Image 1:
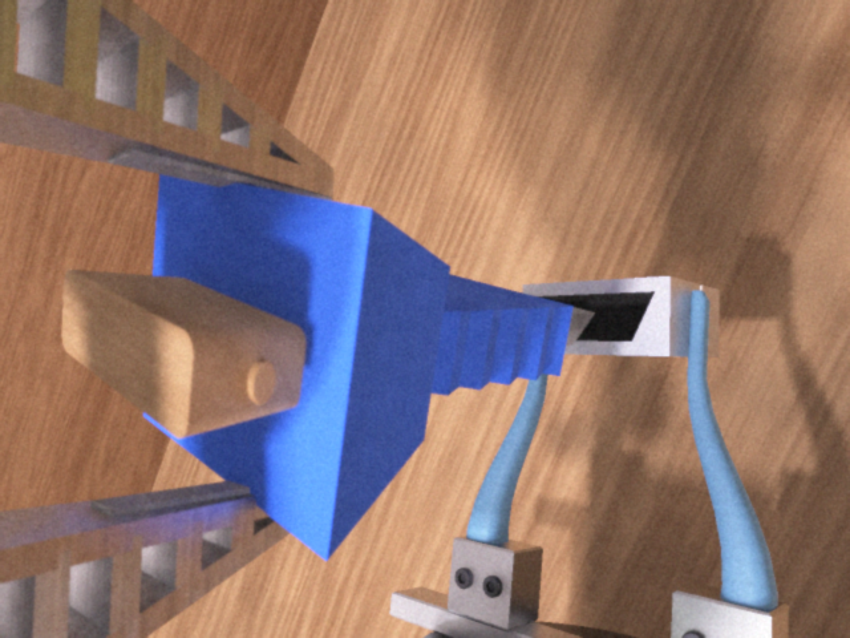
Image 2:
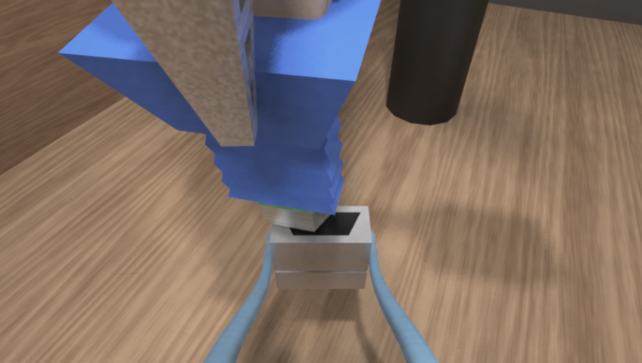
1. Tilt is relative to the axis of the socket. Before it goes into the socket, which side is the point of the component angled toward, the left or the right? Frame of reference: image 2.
It's angled toward the right.
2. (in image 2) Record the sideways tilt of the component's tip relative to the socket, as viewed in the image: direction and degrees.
Right, 5°
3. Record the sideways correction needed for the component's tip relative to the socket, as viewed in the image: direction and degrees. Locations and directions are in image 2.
Left, 5°
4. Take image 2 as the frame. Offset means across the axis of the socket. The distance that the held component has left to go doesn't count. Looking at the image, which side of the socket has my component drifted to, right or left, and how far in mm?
Left, 9 mm
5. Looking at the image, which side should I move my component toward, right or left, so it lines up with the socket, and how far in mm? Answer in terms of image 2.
Right, 9 mm
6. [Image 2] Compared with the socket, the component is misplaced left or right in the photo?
Left
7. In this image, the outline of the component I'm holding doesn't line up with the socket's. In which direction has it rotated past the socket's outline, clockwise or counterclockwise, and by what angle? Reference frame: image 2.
Clockwise, 14°.
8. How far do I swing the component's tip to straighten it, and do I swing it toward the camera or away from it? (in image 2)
5°, toward the camera
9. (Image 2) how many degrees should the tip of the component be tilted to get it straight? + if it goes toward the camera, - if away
+5°
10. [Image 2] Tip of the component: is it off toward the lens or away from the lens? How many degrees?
Away from the lens, 5°
